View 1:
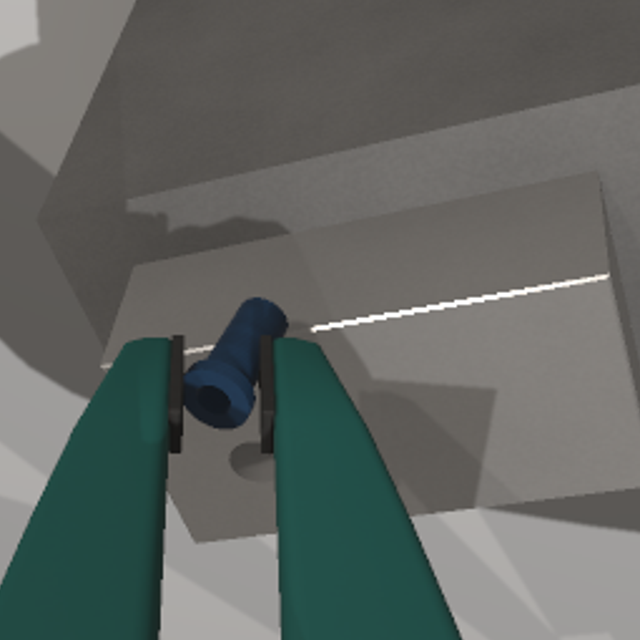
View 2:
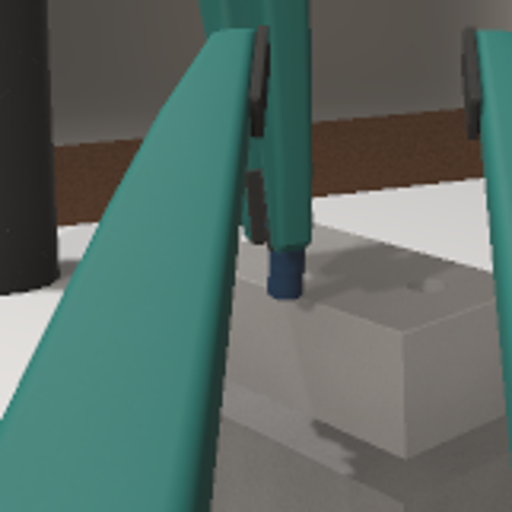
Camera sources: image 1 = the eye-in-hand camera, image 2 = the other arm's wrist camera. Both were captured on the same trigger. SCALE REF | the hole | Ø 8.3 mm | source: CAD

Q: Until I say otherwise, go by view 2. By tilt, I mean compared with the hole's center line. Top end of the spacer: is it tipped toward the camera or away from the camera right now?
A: toward
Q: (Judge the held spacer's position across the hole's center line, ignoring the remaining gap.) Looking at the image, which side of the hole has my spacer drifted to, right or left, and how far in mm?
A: Left, 27.7 mm
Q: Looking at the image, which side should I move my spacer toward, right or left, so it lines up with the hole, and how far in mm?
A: Right, 27.7 mm
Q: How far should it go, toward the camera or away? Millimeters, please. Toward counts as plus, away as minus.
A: -9.9 mm
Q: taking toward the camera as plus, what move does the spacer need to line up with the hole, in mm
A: -9.9 mm
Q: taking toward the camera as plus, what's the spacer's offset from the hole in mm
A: +9.9 mm
